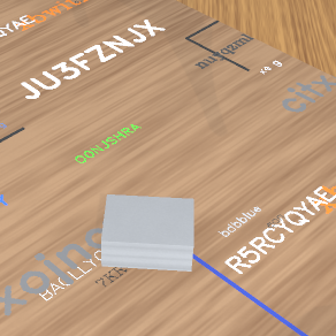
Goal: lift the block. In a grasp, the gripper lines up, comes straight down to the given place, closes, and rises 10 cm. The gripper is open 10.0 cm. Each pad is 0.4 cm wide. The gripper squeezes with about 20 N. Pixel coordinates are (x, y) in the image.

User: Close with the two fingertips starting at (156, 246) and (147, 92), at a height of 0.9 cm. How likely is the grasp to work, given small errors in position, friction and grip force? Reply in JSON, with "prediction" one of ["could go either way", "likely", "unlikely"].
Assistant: {"prediction": "unlikely"}
